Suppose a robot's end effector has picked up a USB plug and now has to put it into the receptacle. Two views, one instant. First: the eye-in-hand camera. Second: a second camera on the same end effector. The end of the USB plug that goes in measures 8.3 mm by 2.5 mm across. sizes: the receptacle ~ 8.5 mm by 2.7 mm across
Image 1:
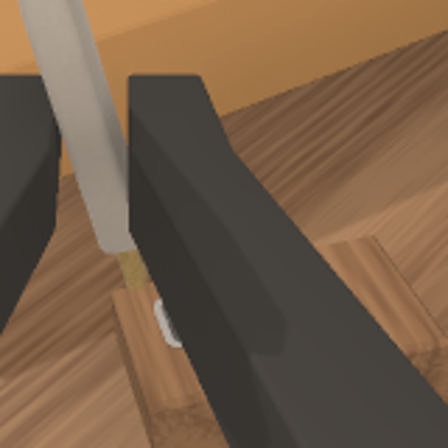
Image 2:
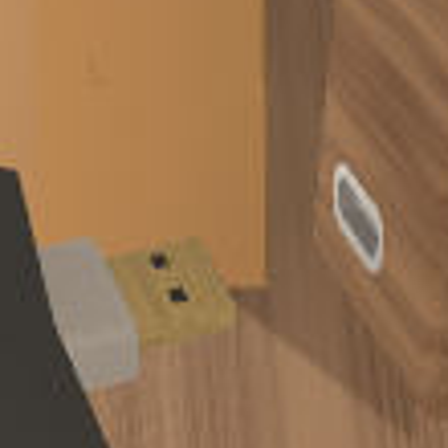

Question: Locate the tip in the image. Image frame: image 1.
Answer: (136, 266)
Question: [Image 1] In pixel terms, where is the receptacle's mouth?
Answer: (177, 320)
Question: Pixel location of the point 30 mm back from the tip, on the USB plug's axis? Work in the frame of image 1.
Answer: (69, 60)
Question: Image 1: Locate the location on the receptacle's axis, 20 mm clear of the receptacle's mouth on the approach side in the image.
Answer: (162, 179)
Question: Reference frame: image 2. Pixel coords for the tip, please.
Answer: (216, 281)
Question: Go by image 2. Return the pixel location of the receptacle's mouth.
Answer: (357, 216)
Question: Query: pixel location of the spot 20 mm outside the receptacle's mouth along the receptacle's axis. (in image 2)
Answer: (56, 226)
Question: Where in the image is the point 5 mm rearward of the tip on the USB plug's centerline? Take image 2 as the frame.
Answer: (144, 298)
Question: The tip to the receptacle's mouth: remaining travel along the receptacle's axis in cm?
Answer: 0.92 cm
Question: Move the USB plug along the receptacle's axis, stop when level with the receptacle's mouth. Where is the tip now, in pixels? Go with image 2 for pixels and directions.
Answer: (353, 276)
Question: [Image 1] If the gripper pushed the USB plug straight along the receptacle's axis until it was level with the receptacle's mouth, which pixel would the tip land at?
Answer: (144, 329)
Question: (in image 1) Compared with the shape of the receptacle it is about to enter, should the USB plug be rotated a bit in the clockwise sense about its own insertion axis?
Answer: No
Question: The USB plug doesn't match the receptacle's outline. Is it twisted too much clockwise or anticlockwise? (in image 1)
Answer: clockwise
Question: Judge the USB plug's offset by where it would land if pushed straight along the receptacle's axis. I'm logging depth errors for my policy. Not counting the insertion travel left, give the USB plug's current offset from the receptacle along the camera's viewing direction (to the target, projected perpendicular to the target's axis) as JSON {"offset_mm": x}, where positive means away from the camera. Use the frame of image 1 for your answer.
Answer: {"offset_mm": -1.0}
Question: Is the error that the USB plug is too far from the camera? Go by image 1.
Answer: No
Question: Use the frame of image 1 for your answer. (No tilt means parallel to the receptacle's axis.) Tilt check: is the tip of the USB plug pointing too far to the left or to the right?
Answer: right
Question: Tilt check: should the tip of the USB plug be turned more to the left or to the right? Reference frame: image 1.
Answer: left
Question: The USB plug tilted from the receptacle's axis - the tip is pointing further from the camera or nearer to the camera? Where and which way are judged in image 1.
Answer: further
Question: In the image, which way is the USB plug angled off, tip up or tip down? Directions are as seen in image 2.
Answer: Tip up
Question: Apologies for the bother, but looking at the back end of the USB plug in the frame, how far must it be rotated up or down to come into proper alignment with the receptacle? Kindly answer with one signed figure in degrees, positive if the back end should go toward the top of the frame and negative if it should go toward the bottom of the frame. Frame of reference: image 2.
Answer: +11°
